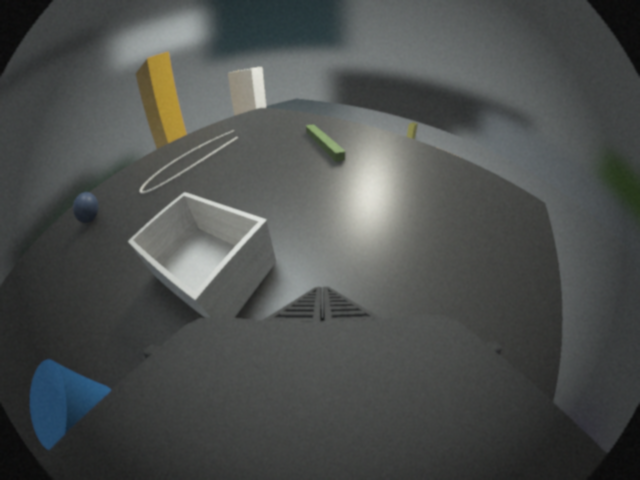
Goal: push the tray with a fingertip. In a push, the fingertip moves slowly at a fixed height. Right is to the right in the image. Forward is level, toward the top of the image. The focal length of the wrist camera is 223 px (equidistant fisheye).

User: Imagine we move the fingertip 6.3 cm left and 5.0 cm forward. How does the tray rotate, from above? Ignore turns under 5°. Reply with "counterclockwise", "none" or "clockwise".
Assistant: counterclockwise
